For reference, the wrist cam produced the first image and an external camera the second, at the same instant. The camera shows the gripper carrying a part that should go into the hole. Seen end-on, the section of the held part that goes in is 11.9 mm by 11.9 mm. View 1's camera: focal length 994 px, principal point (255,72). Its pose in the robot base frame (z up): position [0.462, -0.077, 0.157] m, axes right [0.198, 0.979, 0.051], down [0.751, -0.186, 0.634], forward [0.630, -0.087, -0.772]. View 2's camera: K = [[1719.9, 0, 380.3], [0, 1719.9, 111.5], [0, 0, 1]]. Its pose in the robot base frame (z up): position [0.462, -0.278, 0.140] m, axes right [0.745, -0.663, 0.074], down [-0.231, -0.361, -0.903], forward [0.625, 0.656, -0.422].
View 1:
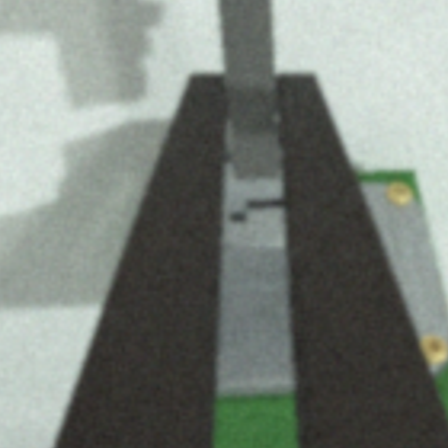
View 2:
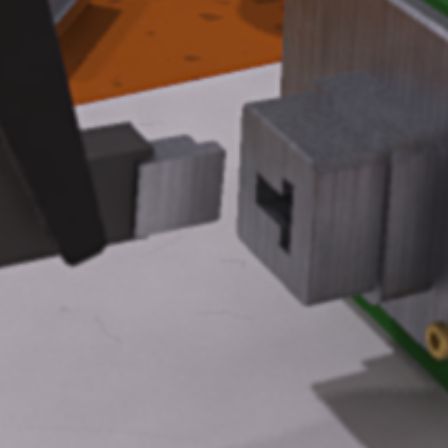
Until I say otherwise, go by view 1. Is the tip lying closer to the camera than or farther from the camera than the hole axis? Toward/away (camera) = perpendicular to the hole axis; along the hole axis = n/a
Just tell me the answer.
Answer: closer
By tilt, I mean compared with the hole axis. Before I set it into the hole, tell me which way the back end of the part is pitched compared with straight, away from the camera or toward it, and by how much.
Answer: Toward the camera by 2°
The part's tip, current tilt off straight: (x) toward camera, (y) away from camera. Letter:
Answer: y
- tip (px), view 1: (259,189)
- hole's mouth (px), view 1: (257,199)
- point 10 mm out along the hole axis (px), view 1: (256,164)
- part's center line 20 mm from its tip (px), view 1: (254,114)
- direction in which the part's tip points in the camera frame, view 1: [0.05, 0.75, 0.66]
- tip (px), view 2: (205,167)
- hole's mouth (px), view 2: (273,204)
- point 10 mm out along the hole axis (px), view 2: (214,216)
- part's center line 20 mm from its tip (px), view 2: (80,190)
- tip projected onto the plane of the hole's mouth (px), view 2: (276,153)
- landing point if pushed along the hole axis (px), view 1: (259,231)
